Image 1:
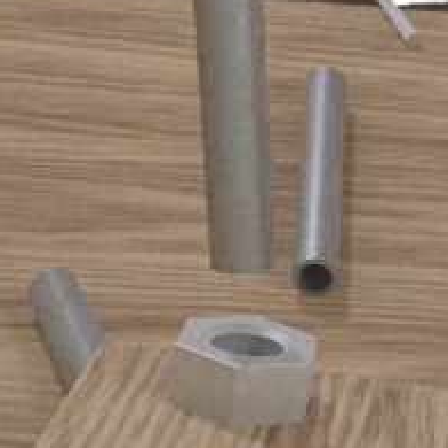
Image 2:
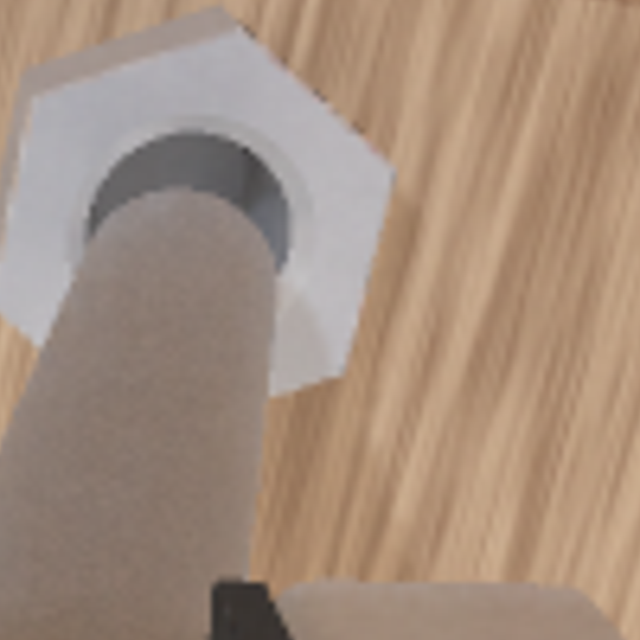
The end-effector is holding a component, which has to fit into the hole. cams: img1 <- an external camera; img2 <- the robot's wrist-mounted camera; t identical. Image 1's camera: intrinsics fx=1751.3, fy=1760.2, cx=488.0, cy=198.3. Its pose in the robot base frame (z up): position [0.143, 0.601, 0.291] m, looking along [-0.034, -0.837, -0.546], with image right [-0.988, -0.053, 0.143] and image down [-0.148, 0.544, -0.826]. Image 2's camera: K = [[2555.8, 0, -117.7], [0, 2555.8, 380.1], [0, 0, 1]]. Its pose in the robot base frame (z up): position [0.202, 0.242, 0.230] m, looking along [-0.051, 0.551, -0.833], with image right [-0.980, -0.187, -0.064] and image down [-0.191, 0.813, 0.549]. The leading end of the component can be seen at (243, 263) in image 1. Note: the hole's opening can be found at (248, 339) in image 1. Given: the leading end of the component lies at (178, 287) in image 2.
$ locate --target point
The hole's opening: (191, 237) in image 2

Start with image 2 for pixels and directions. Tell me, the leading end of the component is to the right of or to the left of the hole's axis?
left
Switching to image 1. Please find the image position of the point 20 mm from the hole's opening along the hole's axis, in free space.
(260, 242)
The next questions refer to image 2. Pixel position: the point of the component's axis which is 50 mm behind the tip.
(111, 537)
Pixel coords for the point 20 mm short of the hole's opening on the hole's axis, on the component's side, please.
(228, 303)
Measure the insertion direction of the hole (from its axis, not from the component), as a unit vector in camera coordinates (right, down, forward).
[0.00, -0.26, 0.96]
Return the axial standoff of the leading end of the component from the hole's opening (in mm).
15.5 mm
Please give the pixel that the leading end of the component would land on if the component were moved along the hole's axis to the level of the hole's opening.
(153, 237)
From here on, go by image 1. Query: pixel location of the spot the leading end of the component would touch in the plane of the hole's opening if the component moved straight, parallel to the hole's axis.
(234, 338)
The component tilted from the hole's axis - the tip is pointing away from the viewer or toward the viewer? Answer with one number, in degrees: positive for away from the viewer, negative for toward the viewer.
+1.5
